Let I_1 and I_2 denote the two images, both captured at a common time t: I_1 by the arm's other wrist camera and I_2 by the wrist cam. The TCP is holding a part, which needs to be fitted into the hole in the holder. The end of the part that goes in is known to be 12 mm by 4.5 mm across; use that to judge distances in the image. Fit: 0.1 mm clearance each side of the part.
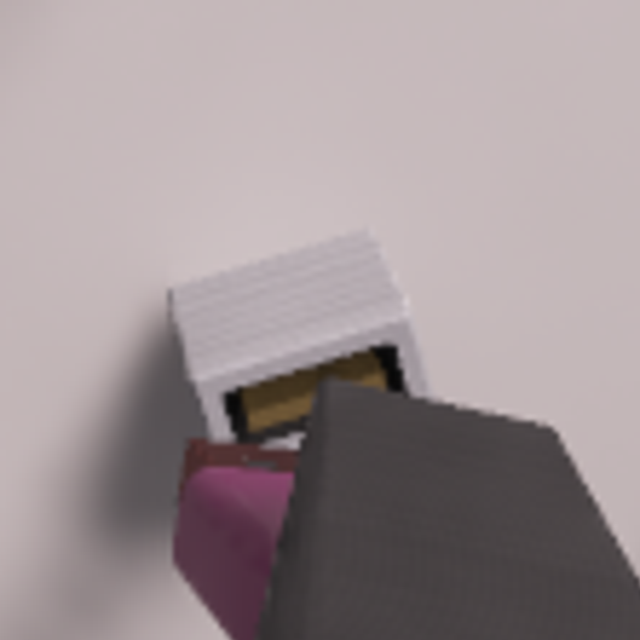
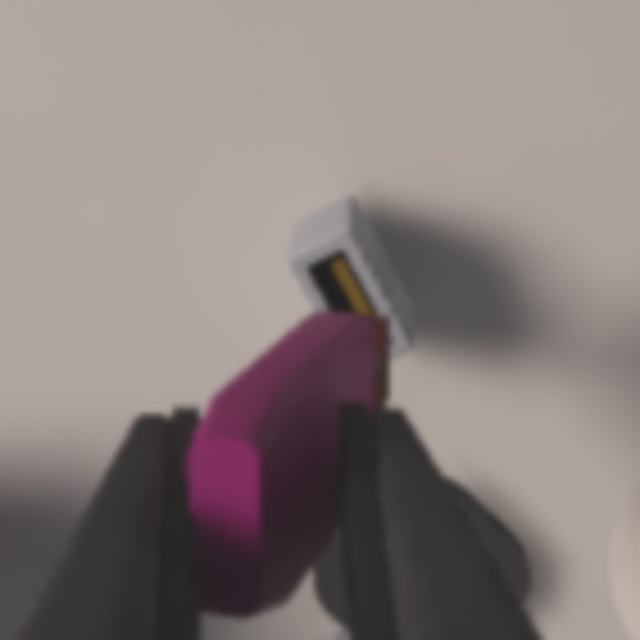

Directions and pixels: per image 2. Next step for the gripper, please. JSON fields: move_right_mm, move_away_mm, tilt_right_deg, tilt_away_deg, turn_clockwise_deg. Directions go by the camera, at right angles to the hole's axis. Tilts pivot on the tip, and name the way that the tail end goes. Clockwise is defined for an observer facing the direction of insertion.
{"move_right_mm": -2.3, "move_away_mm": -3.9, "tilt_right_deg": 14, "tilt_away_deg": 4, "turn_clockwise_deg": -28}
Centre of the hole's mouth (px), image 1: (315, 396)
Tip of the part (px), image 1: (271, 480)
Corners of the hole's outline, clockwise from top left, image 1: (219, 393), (394, 339), (410, 399), (237, 452)
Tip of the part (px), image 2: (369, 369)
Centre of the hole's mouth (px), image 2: (350, 305)
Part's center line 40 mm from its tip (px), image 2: (239, 513)
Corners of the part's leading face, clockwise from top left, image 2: (348, 311), (391, 314), (389, 426), (347, 422)
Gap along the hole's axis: 8.8 mm
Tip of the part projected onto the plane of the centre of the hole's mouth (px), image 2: (369, 339)
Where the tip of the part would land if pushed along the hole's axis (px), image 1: (252, 416)

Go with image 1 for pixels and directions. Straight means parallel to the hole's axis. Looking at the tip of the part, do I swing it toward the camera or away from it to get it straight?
Toward

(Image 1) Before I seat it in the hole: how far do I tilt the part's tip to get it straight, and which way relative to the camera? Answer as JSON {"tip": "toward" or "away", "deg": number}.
{"tip": "toward", "deg": 10}

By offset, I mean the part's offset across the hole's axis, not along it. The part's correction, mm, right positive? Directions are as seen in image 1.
4.5 mm

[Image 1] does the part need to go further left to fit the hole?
no

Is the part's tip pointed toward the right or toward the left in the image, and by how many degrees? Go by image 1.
Toward the left, 10°

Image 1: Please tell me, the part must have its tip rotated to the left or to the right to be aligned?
To the right.
